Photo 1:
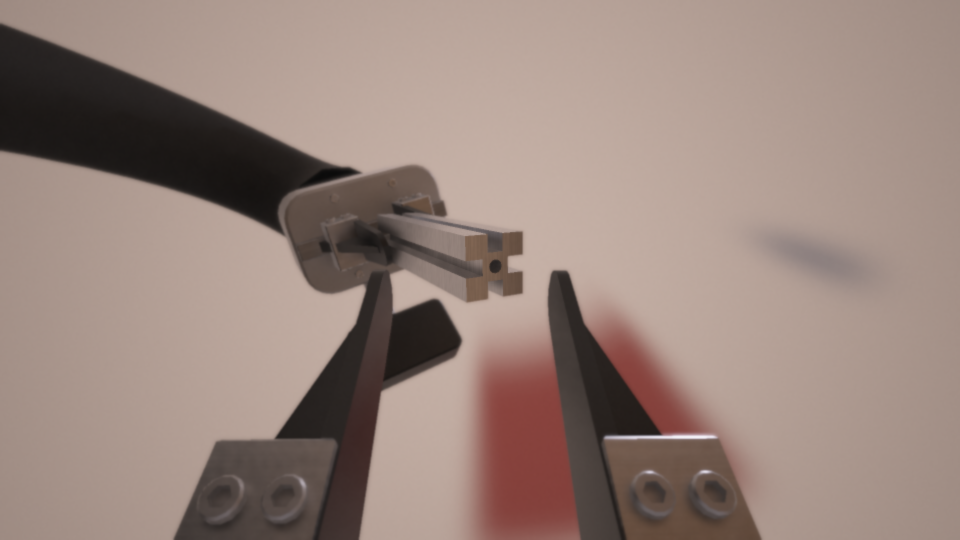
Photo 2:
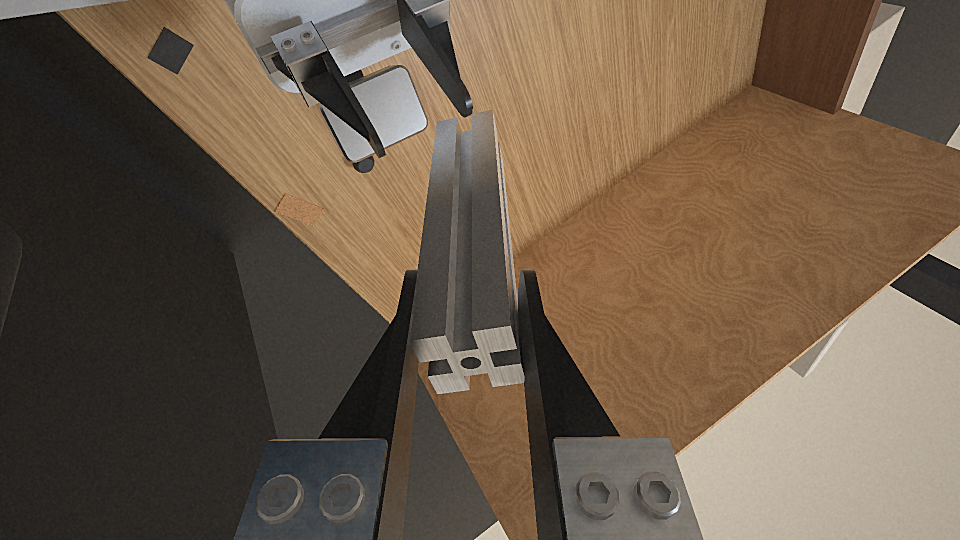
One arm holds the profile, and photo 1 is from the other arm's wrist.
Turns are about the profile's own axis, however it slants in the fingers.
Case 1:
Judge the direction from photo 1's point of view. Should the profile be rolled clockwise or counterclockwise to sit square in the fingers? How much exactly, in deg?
13 degrees counterclockwise
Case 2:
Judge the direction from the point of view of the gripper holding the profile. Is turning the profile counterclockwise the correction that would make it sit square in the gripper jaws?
No
